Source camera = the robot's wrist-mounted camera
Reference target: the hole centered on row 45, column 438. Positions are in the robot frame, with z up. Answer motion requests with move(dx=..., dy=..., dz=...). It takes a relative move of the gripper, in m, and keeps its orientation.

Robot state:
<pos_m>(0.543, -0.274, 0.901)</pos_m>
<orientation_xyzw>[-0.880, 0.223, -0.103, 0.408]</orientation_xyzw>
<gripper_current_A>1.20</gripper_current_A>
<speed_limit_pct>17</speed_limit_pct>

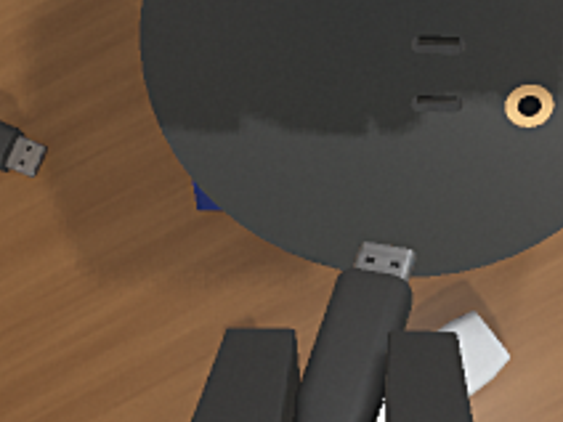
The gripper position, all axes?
(0.543, -0.274, 0.901)
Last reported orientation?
[-0.880, 0.223, -0.103, 0.408]
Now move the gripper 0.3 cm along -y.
move(dx=0.000, dy=-0.003, dz=0.000)
